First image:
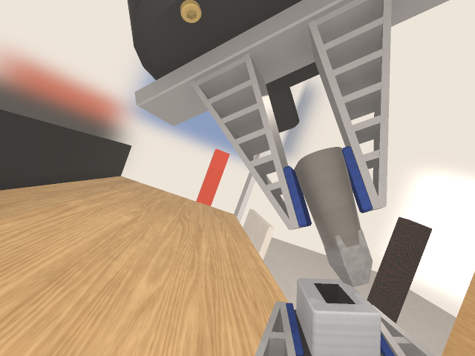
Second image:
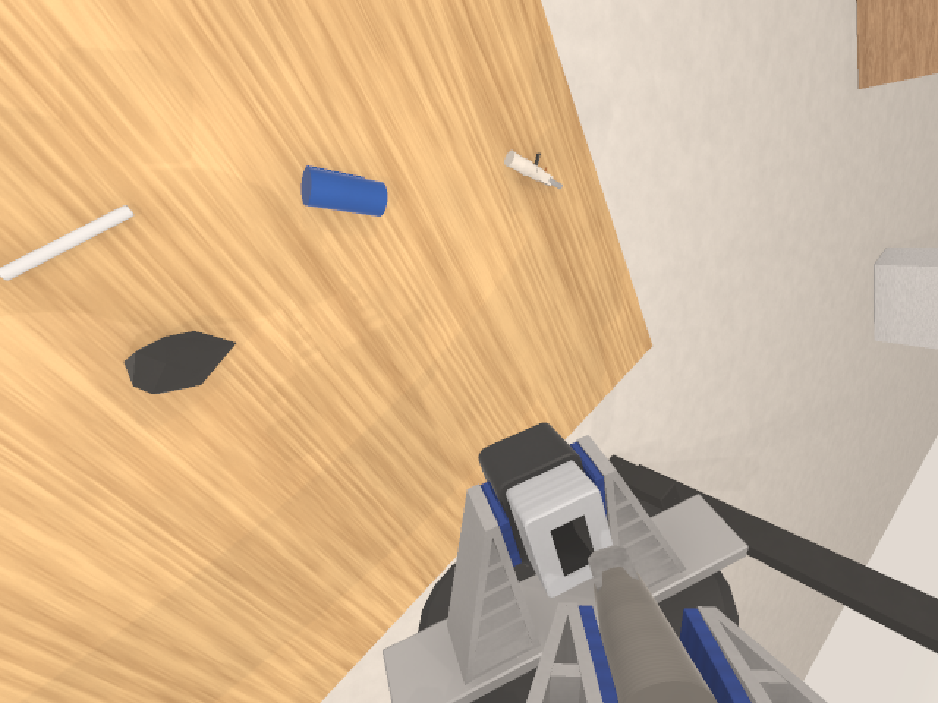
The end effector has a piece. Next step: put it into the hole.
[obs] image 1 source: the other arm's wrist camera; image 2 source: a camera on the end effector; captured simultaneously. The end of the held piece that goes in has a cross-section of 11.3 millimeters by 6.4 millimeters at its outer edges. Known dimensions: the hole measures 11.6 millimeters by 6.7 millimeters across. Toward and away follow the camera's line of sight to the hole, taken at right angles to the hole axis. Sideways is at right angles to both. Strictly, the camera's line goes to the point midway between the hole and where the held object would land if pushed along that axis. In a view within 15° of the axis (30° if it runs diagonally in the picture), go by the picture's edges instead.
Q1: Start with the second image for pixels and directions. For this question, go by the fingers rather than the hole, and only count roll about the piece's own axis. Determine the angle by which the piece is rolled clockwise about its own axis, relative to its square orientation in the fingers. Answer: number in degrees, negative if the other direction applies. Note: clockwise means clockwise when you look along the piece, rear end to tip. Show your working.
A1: Across its tip, its midline runs from (599, 566) to (619, 560)
Square in the fingers, that would run from (598, 563) to (619, 563)
So it's rolled about 21° counterclockwise
Answer: -21
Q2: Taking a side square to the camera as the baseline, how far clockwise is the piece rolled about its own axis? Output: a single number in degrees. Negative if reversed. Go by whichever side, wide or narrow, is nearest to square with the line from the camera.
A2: +1
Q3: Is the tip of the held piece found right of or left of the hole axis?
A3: Right
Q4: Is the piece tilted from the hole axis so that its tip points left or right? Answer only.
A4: Right
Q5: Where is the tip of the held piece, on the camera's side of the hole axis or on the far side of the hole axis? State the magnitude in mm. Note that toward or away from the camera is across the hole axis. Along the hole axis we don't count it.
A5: 4.2 mm to the far side
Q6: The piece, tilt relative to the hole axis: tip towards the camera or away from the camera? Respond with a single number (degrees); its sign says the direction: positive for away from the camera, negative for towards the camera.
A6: +16
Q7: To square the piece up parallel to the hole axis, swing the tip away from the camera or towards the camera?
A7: Towards
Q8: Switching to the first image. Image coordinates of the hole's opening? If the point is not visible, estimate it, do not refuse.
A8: (332, 292)
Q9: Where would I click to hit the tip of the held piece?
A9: (355, 282)
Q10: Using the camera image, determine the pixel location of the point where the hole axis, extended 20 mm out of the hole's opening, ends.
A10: (334, 213)
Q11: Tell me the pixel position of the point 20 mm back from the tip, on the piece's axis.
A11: (330, 202)
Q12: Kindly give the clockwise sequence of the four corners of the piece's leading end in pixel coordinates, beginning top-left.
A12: (342, 282), (356, 279), (369, 283), (353, 287)
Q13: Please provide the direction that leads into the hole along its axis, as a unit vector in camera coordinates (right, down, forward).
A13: [-0.03, 1.00, -0.01]
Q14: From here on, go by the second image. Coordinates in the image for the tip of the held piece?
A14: (609, 563)
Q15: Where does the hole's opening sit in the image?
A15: (574, 546)
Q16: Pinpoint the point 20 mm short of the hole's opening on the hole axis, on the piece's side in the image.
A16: (638, 641)
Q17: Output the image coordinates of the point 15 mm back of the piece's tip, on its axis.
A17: (633, 628)
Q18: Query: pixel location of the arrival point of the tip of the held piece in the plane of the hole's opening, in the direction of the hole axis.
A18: (598, 548)
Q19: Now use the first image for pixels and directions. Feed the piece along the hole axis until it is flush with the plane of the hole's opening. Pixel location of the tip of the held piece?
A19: (354, 299)
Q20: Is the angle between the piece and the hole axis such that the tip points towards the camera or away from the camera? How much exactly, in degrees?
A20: 7 degrees towards
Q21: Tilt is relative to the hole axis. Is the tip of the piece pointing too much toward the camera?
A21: Yes
